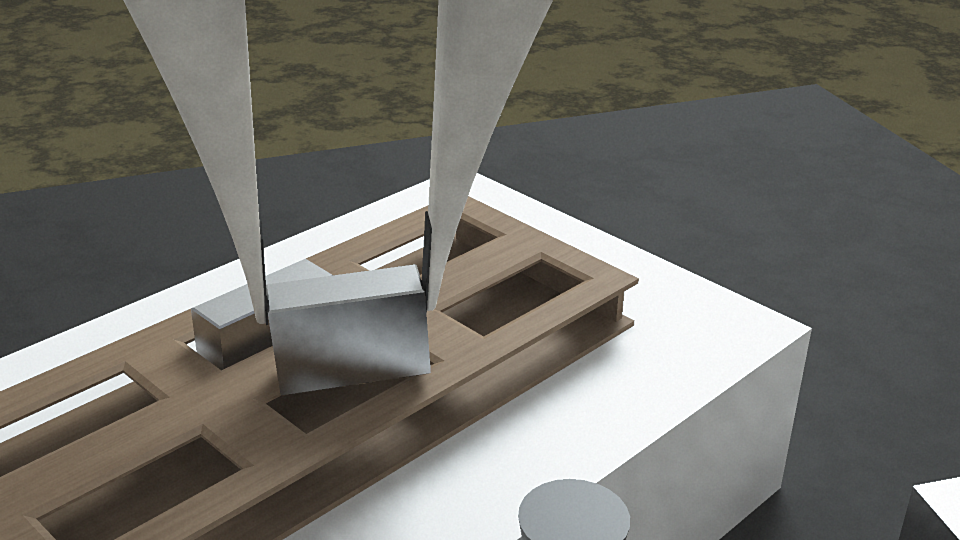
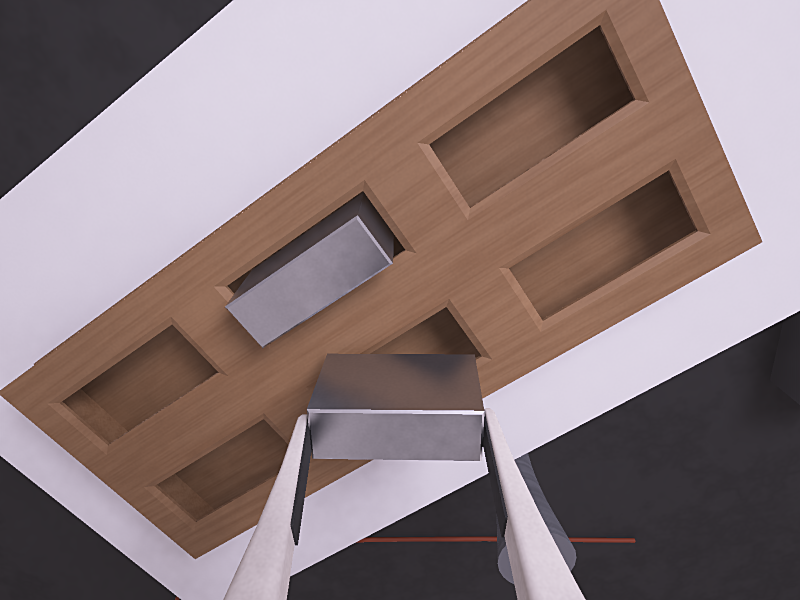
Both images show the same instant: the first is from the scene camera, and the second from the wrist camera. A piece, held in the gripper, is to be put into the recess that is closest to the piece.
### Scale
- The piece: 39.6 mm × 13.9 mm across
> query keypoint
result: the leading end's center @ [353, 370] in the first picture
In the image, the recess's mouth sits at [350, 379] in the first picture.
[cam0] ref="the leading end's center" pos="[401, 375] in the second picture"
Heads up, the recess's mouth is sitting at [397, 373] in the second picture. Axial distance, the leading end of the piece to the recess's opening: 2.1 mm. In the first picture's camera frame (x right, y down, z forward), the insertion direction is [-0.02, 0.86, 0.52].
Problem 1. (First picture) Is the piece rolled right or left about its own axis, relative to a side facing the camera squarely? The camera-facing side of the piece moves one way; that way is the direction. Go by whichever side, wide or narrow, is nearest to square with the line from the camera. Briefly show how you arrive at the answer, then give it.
Across its leading end, its midline runs from [281, 381] to [424, 360]
Square to the camera, that would run from [281, 379] to [425, 362]
So it's rolled about 2° right
Answer: right
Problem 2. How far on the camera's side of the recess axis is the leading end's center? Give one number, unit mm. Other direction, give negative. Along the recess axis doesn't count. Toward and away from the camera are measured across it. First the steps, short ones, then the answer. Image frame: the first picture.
The first picture: leading end at [353, 370], recess at [350, 379]
The second picture: leading end at [401, 375], recess at [397, 373]
Let g be the gap along the axis, d the offset away from the first picture's camera, and s the offset to the right in the first picture
s ≈ 0.9 mm
In the first picture it looks 2.2 mm out along the axis: 0.81 g + 0.59 d = 2.2
In the second picture it looks 0.4 mm out along the axis: 0.53 g - 0.85 d + 0.04 s = 0.4
Solving: g = 2.1 mm, d = 0.9 mm
Answer: -0.9
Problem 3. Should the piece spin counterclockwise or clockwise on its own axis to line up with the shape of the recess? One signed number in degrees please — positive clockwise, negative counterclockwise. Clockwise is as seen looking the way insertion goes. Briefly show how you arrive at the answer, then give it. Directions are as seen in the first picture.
Across its leading end, its midline runs from [281, 381] to [424, 360]
Matched to the recess, that would run from [296, 403] to [407, 340]
So it's rolled about 33° clockwise
Answer: -33
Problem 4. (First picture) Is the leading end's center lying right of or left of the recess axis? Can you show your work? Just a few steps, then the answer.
Leading end at [353, 370], recess at [350, 379]
Gap along the axis ≈ 2.1 mm
Pushed straight in, it lands at [354, 377]
Its miss has a component of 3.3 px right
Scale that way ≈ 3.75 px/mm
Offset = 3.3 / 3.75 = 0.9 mm
Answer: right
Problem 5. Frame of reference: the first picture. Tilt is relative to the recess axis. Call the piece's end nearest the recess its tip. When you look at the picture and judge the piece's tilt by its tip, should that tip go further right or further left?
The tip should go further left.
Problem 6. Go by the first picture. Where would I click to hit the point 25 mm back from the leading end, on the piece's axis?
[344, 291]
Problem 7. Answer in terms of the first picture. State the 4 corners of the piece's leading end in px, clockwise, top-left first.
[280, 367], [421, 347], [428, 373], [282, 395]
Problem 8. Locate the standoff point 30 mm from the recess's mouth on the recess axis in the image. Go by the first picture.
[346, 284]
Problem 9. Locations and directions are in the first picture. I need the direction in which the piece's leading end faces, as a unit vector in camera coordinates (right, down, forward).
[0.04, 0.86, 0.52]
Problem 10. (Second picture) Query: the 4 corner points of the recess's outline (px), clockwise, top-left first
[314, 389], [446, 308], [482, 358], [353, 432]
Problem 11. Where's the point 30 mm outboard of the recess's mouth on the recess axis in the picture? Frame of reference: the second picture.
[397, 445]
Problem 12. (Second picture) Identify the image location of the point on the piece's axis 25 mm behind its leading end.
[395, 433]
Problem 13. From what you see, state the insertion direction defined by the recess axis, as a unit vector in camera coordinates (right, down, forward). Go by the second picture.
[-0.01, -0.39, 0.92]
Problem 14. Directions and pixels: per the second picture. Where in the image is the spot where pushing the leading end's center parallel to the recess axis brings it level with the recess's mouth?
[401, 371]
